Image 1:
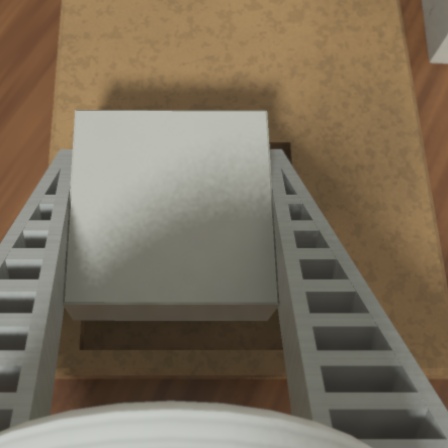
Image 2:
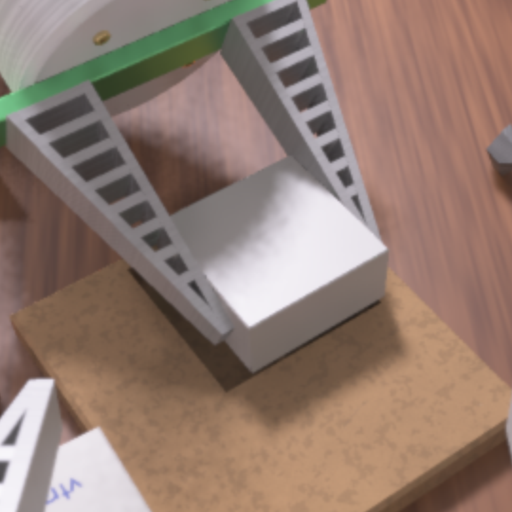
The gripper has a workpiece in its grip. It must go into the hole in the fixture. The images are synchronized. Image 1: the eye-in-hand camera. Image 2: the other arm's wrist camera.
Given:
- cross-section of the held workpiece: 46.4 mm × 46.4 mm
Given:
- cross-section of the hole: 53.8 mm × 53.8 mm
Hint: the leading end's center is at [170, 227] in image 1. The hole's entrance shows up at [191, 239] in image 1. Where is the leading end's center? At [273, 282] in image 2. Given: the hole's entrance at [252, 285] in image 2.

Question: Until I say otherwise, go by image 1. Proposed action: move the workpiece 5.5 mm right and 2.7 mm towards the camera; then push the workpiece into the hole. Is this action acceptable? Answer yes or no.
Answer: Yes. It's already straight, so go ahead.
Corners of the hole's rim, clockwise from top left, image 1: [90, 142], [290, 142], [306, 350], [79, 350]
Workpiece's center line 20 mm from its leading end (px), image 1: [171, 202]
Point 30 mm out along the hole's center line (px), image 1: [195, 200]
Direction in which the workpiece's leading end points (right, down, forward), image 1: [-0.01, 0.43, 0.91]
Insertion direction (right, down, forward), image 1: [0.00, 0.43, 0.90]
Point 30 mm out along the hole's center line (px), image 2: [249, 215]
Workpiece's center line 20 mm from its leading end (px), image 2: [271, 237]
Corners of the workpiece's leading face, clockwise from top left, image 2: [166, 269], [291, 204], [382, 296], [252, 372]
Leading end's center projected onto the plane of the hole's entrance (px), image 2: [273, 283]
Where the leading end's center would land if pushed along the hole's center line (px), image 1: [170, 228]
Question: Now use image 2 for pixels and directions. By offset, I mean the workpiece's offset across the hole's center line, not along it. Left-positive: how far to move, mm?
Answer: 6.1 mm
